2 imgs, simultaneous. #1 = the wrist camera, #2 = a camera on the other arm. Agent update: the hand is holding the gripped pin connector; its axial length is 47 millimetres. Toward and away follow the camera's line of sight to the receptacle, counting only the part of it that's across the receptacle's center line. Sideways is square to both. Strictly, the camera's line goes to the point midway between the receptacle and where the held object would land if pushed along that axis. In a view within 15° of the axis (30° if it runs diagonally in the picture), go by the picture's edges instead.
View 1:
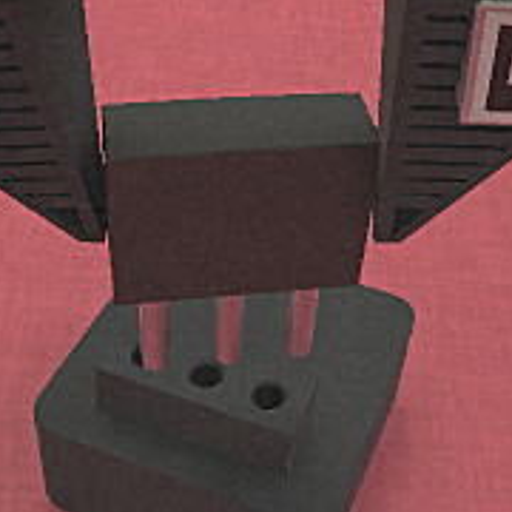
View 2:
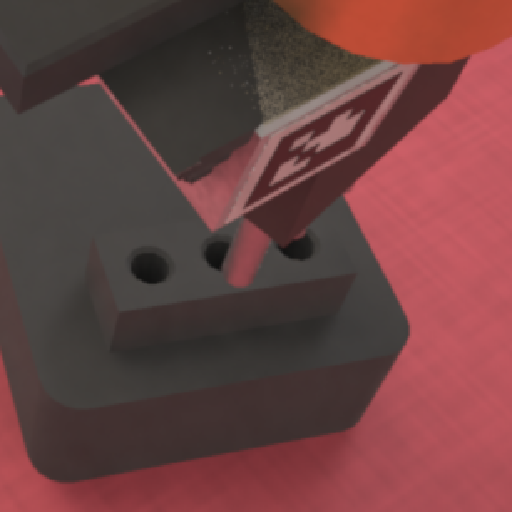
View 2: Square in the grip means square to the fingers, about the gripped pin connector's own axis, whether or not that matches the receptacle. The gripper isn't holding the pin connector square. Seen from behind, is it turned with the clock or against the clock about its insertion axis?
It's turned against the clock.
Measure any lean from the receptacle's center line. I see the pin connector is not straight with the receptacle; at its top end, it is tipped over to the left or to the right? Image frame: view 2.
It is tipped to the right.
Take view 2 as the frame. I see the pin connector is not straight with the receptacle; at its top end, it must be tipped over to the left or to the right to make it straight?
It must be tipped to the left.
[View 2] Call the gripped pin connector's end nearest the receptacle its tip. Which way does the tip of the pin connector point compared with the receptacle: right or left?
Left
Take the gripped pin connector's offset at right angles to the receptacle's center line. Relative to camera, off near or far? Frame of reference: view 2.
Near
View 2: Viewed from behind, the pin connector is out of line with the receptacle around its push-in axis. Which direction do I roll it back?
Clockwise
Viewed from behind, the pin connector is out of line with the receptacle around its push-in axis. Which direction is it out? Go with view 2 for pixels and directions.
Counterclockwise
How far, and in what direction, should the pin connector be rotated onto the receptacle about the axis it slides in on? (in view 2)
32 degrees clockwise
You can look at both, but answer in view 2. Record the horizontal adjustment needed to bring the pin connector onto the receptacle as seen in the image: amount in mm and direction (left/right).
7.5 mm left
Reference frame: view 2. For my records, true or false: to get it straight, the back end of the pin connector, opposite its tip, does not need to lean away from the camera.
False
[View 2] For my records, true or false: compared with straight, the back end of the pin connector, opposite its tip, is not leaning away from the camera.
True
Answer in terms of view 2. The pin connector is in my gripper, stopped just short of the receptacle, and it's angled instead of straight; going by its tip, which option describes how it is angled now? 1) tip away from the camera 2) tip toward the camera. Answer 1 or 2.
1
